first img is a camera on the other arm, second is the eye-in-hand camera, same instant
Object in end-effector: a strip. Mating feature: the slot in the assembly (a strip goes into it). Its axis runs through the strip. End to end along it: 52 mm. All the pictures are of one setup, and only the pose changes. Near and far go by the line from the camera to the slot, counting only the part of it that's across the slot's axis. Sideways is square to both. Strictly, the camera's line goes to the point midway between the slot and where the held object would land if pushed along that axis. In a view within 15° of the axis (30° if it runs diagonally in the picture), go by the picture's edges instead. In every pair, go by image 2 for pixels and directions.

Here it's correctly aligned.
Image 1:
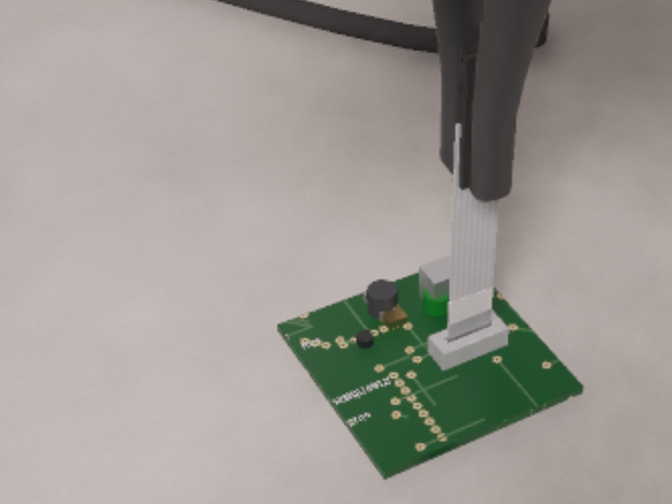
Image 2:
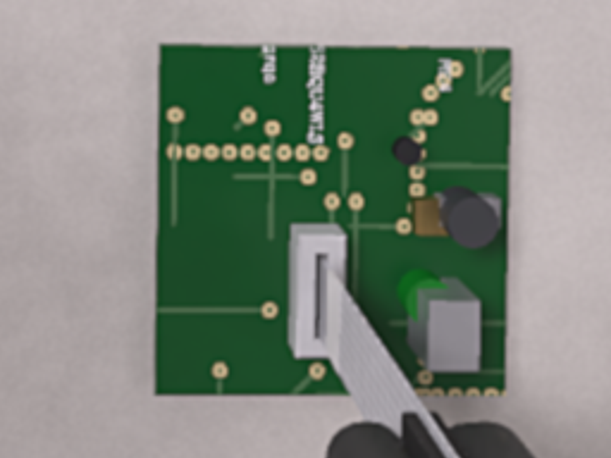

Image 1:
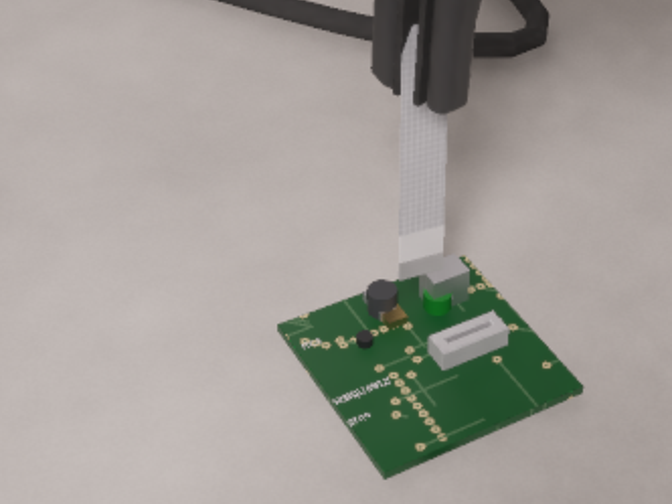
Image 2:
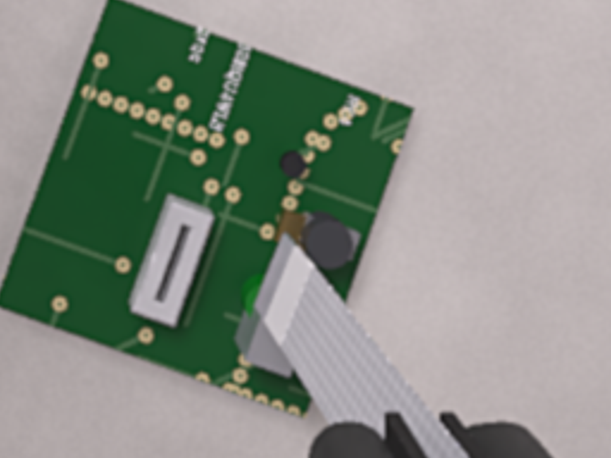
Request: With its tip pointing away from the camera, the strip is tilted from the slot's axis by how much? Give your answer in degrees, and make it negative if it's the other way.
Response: -11
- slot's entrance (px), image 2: (173, 264)
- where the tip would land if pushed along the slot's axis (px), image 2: (256, 247)
